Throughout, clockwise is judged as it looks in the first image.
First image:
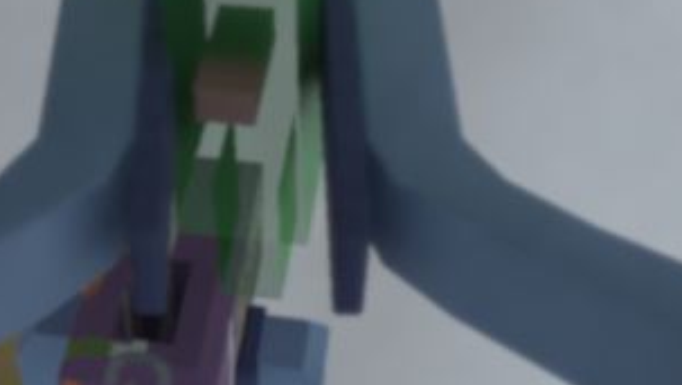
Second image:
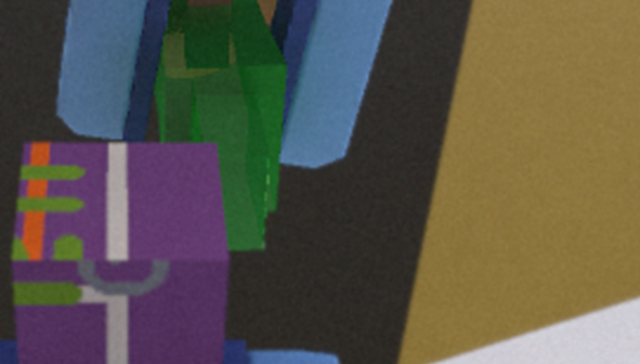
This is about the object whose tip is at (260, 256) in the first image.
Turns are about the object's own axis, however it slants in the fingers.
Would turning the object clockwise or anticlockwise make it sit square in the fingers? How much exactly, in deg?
10 degrees anticlockwise
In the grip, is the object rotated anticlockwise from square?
No
